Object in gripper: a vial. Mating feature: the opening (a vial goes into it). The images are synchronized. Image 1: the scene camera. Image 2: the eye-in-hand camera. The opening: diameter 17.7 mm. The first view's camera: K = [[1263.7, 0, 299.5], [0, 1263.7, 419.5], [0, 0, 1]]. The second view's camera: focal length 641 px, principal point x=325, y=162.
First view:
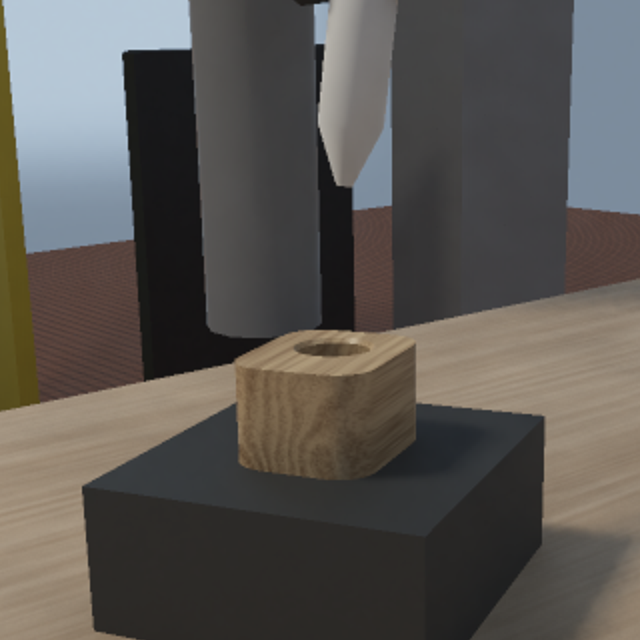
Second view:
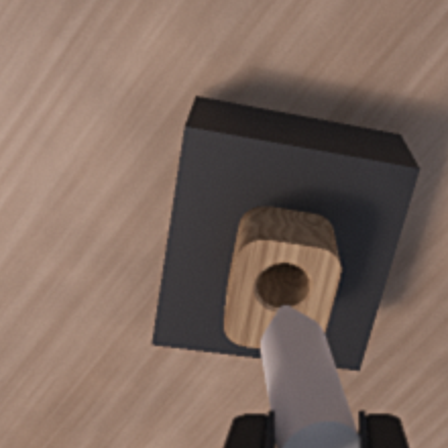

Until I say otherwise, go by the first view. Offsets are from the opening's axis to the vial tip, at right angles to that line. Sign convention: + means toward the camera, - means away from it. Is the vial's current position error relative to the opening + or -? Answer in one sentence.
The error is -.
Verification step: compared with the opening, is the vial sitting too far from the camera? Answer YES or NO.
YES
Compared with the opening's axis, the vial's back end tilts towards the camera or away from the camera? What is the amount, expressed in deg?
away, 2°
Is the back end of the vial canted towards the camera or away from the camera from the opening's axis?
away
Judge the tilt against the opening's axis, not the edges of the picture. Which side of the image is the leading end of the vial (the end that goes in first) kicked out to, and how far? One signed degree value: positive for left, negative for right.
7°
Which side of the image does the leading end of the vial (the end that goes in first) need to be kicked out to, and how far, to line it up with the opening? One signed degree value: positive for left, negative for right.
-7°
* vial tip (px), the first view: x=344, y=185
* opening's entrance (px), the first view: x=334, y=346
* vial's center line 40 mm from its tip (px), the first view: x=361, y=16
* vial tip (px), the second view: x=285, y=311
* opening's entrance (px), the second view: x=283, y=287
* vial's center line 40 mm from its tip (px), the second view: x=310, y=413
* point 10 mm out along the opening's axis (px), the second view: x=284, y=305
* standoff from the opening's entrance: 36.8 mm
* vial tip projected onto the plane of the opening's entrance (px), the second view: x=282, y=244
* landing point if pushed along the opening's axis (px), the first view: x=347, y=331
